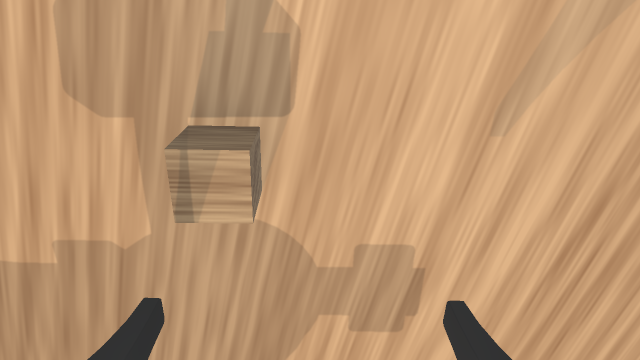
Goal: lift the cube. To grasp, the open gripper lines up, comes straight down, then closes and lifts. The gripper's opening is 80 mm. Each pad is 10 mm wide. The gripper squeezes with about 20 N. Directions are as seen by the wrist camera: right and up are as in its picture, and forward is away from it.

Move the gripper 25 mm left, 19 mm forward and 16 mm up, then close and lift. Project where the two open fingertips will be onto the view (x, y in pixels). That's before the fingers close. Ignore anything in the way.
(110, 242) and (351, 245)

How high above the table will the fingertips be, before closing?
13 mm

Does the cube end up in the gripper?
No.

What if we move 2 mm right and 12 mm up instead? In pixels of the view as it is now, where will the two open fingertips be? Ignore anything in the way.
(171, 265) and (453, 268)

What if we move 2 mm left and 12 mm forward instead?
(172, 296) and (426, 298)

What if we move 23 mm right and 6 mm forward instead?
(249, 302) and (515, 304)

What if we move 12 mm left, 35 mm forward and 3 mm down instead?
(168, 284) and (382, 287)
